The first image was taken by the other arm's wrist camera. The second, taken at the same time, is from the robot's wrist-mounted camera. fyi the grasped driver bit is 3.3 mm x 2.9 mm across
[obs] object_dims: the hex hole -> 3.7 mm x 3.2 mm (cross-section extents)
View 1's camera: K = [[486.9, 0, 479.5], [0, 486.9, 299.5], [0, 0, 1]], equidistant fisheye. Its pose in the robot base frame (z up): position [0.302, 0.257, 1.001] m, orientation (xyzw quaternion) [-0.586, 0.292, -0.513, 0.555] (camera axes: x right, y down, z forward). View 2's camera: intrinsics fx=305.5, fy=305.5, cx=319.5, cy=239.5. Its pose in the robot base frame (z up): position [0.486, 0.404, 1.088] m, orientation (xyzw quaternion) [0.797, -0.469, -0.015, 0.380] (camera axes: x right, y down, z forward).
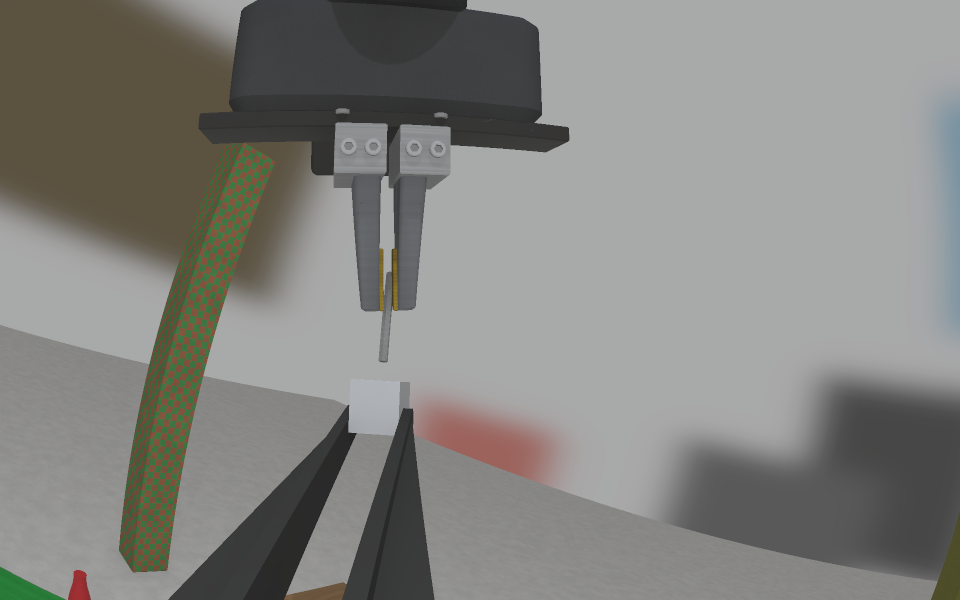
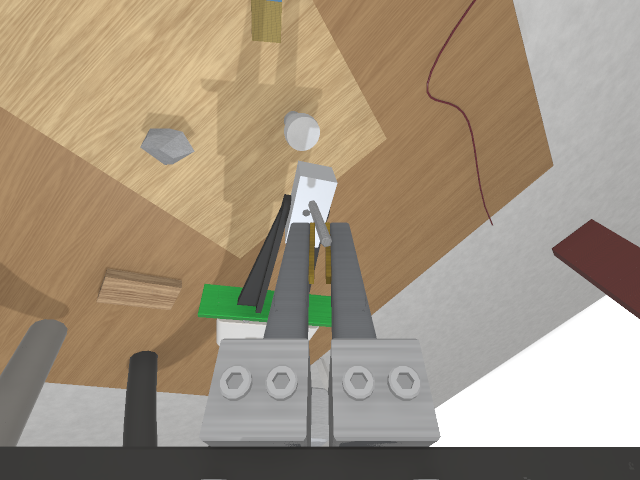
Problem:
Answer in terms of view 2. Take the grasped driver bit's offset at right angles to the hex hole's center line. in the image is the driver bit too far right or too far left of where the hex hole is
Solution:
too far right
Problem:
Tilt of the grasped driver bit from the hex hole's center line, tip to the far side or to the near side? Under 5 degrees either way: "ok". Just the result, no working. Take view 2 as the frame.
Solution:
Far side
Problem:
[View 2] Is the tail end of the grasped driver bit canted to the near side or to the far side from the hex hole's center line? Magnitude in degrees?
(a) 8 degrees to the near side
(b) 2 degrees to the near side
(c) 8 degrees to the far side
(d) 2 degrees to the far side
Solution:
a
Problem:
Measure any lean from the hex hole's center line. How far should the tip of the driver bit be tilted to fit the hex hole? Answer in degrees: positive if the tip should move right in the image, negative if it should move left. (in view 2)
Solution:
+3°
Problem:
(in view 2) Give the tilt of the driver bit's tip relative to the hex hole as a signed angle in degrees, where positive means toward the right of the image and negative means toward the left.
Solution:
-3°
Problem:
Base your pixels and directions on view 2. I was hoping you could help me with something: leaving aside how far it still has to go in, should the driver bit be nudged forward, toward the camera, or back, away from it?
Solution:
back
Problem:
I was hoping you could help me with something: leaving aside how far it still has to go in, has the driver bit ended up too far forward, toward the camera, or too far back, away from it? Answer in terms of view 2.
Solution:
forward
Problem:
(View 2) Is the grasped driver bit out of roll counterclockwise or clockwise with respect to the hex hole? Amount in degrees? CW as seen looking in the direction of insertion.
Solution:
Unclear from this view: probably between 34 degrees clockwise and 0 degrees. A closer look or another angle would help.
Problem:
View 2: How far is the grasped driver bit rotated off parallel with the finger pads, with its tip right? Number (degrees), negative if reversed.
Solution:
-9
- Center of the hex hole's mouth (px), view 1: (378, 380)
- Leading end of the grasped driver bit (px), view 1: (383, 361)
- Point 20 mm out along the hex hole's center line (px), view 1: (381, 320)
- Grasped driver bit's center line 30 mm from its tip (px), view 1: (390, 280)
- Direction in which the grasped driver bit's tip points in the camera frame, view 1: [-0.03, 0.94, -0.33]
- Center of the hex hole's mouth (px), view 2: (306, 212)
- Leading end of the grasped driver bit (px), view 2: (312, 203)
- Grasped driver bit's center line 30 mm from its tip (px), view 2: (325, 238)
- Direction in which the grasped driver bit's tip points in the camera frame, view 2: [-0.15, -0.44, 0.89]
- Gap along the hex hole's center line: 6.6 mm
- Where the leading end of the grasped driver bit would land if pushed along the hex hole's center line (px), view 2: (310, 196)
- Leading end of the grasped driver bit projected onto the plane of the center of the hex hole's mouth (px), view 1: (382, 380)
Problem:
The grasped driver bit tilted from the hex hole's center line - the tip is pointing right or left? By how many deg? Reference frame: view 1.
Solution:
Left, 2 degrees
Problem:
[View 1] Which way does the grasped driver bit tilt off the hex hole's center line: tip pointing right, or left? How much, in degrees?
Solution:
Left, 2 degrees
